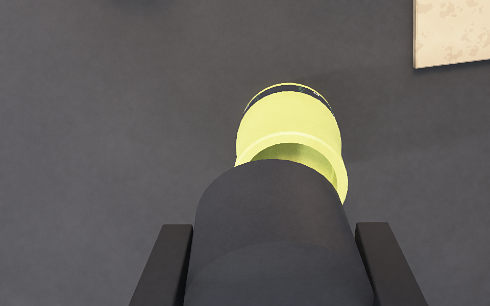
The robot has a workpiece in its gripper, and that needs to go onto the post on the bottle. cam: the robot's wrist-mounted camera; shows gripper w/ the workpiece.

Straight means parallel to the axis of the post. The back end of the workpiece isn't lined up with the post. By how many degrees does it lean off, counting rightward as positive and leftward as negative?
+6°
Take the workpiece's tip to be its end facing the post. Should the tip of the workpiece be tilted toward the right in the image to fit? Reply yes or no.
yes
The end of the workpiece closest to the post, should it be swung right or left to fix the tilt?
It should be swung right.
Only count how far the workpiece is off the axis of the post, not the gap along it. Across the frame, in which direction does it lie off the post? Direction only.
left
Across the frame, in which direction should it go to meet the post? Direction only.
right
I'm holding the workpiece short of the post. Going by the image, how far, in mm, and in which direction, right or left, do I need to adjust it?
6 mm, right
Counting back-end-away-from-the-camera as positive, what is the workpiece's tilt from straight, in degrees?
8 degrees
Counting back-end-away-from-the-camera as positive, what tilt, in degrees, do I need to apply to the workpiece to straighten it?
-8 degrees
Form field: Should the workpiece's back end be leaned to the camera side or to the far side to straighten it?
The back end should be leaned 8° to the camera side.
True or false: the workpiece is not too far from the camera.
False
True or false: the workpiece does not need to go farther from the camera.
True
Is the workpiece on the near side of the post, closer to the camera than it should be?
No
